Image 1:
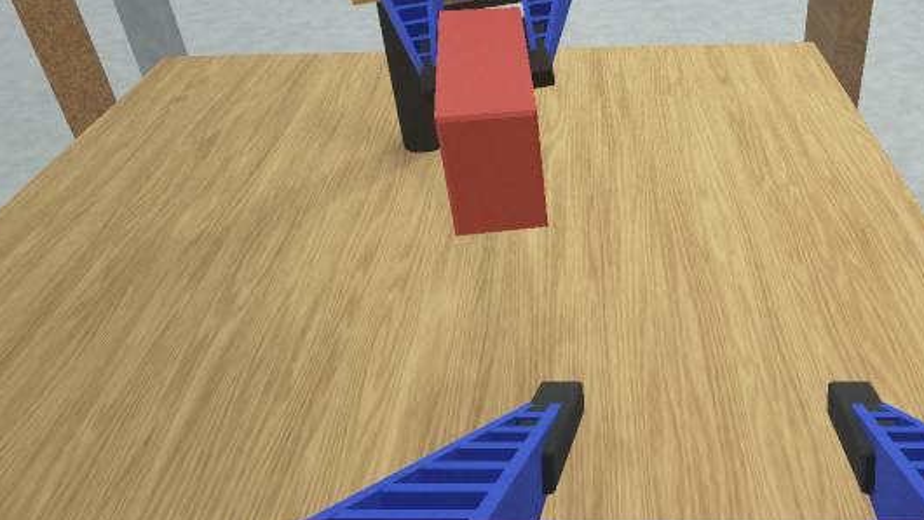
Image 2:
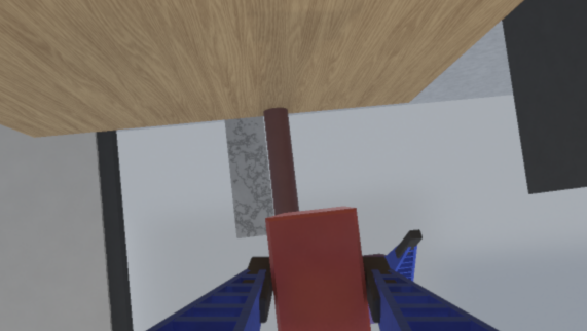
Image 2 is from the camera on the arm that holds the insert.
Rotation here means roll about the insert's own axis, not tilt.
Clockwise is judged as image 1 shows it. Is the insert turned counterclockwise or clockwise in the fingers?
clockwise

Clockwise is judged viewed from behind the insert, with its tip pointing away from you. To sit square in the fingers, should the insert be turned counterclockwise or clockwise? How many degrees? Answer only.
clockwise, 7 degrees

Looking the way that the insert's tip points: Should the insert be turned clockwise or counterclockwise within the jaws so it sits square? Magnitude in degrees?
clockwise, 7 degrees

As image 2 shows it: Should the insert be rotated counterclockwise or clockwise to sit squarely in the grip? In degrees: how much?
clockwise, 7 degrees
